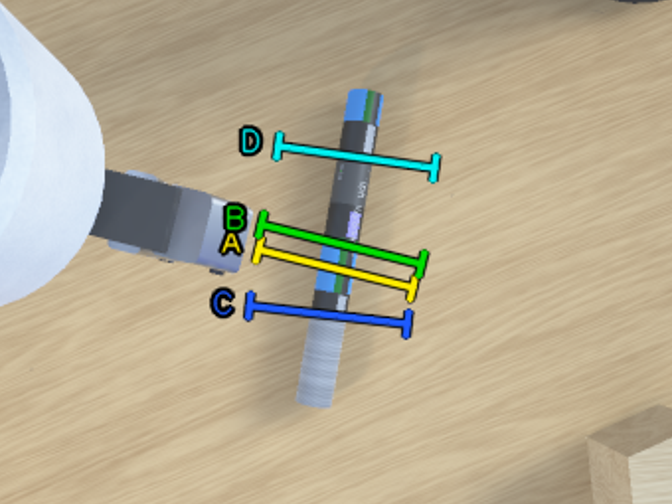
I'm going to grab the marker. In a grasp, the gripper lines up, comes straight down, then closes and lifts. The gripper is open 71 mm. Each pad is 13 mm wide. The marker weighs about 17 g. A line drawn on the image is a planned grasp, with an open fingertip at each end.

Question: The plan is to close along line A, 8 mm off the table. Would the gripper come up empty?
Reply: No.
